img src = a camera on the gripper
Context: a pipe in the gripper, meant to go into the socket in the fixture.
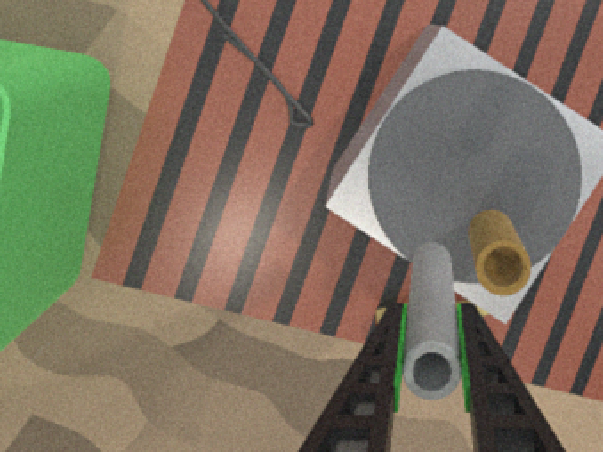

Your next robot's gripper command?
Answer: Move the pipe 26.4 mm right and 12.1 mm away from the camera. Then guide it straight in.
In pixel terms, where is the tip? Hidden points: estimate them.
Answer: [431, 261]
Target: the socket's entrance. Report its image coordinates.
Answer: [503, 268]
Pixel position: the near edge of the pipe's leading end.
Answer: [428, 242]
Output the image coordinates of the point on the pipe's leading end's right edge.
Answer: [450, 257]
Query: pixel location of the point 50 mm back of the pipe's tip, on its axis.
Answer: [431, 339]
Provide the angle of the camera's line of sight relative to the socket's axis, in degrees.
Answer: 25 degrees
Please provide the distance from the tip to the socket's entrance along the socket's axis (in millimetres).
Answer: 10.4 mm
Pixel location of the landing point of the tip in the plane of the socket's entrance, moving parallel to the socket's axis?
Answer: [431, 250]
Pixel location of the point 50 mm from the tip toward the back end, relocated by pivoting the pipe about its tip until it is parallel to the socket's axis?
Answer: [431, 339]
